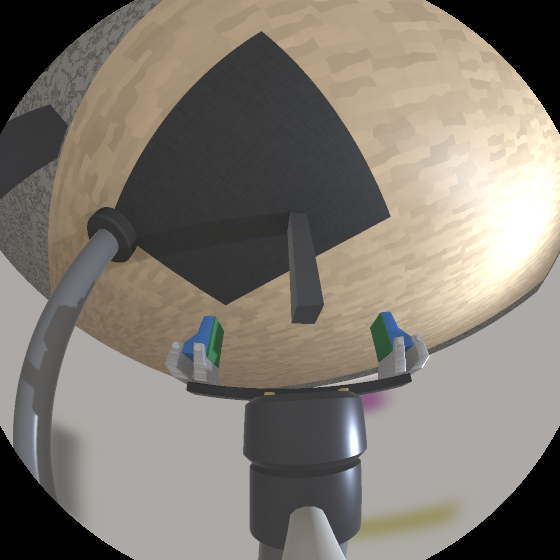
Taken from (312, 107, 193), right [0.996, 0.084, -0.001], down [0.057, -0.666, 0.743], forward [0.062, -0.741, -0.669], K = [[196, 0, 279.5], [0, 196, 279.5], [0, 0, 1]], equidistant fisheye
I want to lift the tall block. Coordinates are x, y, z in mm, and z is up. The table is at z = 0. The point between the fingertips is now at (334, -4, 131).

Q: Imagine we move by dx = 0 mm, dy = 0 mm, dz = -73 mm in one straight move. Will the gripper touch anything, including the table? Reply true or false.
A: true
